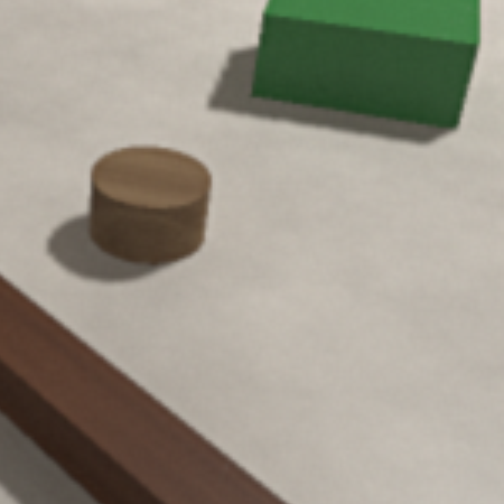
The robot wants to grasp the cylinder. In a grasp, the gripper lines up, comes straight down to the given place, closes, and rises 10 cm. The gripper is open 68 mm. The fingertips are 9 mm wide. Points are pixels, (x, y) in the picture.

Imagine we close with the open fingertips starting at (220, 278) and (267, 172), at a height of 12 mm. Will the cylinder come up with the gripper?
No.
